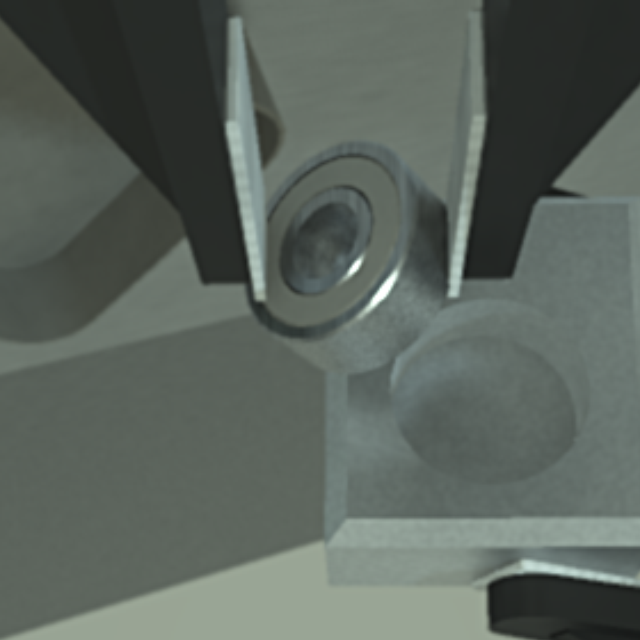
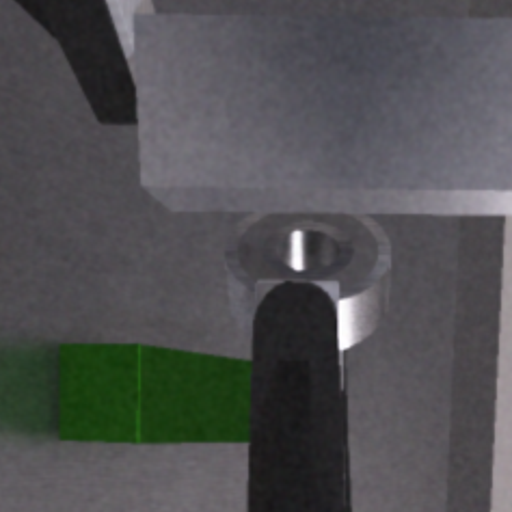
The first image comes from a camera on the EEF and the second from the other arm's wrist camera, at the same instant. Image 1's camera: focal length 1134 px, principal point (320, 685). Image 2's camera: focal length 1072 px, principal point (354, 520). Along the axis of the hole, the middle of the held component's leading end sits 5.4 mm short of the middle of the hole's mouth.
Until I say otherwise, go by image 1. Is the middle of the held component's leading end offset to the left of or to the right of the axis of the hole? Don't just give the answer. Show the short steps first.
Leading end at (369, 278), hole at (490, 390)
Gap along the axis ≈ 5.4 mm
Pushed straight in, it lands at (369, 307)
Its miss has a component of 130.1 px left
Scale that way ≈ 10.03 px/mm
Offset = 130.1 / 10.03 = 13.0 mm
Answer: Left

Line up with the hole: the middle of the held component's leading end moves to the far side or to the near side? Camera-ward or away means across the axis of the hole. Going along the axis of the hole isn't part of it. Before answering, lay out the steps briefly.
Image 1: leading end at (369, 278), hole at (490, 390)
Image 2: leading end at (308, 249), hole at (390, 206)
Let g be the gap along the axis, d the offset away from image 1's camera, and s the offset to the right in image 1
s ≈ -13.0 mm
In image 1 it looks 7.6 mm out along the axis: 0.44 g + 0.89 d + 0.11 s = 7.6
In image 2 it looks 4.9 mm out along the axis: 1.0 g + 0.01 d + 0.04 s = 4.9
Solving: g = 5.3 mm, d = 7.5 mm
Answer: Near side

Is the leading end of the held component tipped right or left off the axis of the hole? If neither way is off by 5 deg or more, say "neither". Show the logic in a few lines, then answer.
Leading end at (369, 278)
10 mm back along its center line: (308, 227)
If it were straight, that would be at (370, 216)
The difference has a component of 61.5 px left
At about 11.28 px/mm, that's 61.5 / 11.28 = 5.5 mm
Its rear end leans asin(5.5 / 10) = 33° that way, so its leading end points right
Answer: Right
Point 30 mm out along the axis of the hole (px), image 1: (536, 207)
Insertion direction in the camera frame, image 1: [0.04, 0.19, 0.98]
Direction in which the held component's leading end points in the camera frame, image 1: [0.58, 0.17, 0.80]
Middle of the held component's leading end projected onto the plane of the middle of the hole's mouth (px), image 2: (308, 201)
